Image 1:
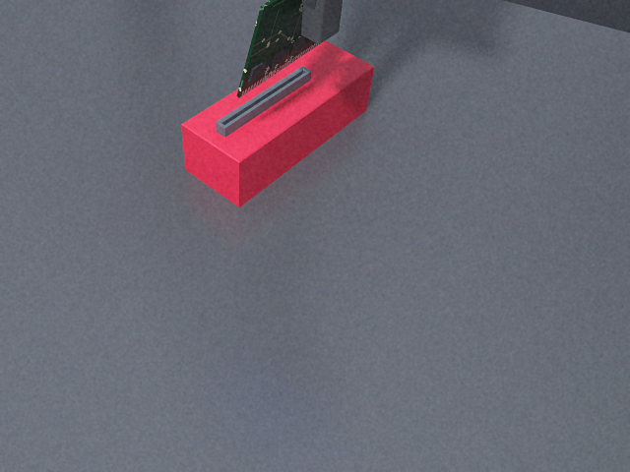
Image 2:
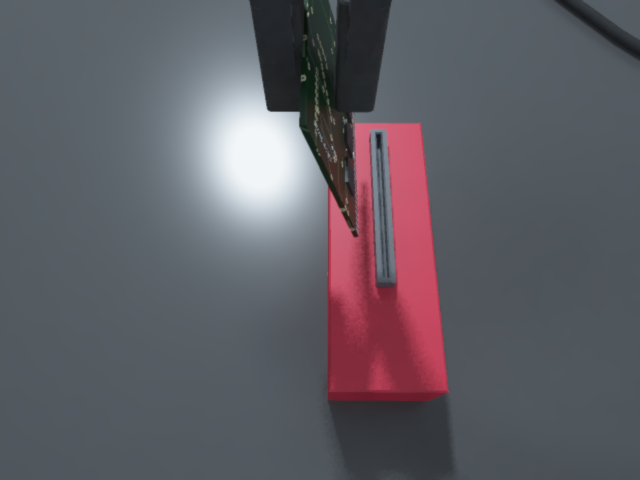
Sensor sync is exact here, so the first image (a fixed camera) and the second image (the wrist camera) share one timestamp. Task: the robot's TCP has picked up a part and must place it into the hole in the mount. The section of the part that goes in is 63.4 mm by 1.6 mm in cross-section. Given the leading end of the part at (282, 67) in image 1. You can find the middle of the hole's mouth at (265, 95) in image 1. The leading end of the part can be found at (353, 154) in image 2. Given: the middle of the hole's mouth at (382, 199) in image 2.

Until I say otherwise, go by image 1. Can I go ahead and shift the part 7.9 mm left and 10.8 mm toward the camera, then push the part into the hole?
Not yet. That move goes the wrong way. Tilt the part's top 11.0° left and 11.5° away from the camera, pivoting on its bottom. Shift the part 7.9 mm left and 10.8 mm away from the camera. Then push it straight in.
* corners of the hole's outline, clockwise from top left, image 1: (222, 121), (302, 69), (305, 71), (225, 123)
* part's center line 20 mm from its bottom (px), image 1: (292, 38)
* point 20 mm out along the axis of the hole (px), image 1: (267, 63)
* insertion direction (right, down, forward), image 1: [-0.08, 0.64, 0.76]
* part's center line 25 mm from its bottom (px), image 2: (336, 106)
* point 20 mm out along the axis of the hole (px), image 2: (389, 172)
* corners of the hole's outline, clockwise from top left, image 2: (376, 134), (381, 134), (389, 275), (383, 275)
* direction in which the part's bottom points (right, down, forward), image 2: [0.27, 0.42, 0.87]
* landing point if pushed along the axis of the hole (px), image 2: (349, 192)
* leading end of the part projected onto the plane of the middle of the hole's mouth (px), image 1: (280, 109)

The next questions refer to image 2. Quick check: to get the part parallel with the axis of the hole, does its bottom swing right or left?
left

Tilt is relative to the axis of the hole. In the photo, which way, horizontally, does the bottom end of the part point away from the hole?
Right
